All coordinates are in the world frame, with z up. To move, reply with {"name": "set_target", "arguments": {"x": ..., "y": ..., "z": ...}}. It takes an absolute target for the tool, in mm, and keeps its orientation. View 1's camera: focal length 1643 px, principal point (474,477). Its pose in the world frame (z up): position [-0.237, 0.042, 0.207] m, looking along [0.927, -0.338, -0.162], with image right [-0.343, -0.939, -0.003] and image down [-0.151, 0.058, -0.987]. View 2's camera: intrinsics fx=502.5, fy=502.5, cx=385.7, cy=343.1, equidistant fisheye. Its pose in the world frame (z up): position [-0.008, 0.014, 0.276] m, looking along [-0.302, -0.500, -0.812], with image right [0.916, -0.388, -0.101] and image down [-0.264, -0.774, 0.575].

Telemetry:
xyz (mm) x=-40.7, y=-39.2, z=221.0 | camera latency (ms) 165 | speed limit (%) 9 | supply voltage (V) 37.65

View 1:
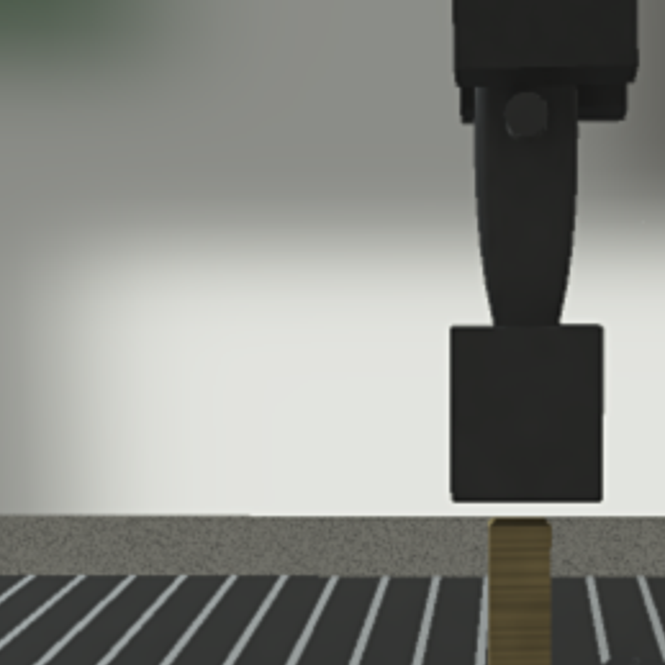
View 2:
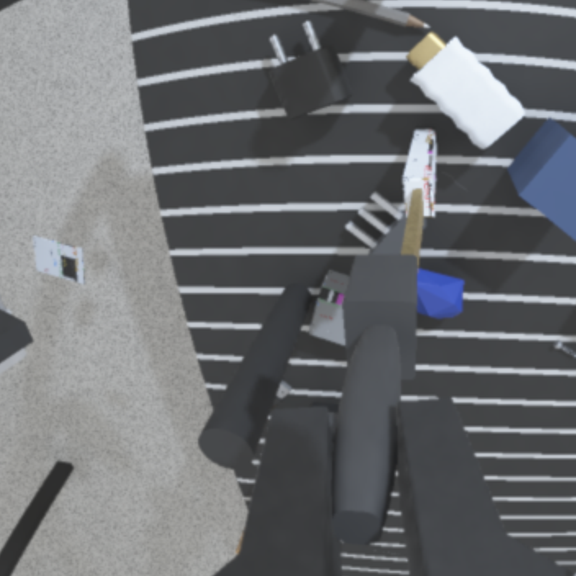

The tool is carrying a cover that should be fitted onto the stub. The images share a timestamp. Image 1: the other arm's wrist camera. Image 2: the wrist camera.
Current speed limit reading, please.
9%
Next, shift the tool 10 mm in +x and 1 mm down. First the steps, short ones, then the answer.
Now at x=-40.7, y=-39.2, z=221.0
Move by x=10.0, y=0.0, z=-1.0
x: -40.7 + 10.0 = -30.7
y: -39.2 + 0.0 = -39.2
z: 221.0 - 1.0 = 220.0
So: {"name": "set_target", "arguments": {"x": -30.7, "y": -39.2, "z": 220.0}}
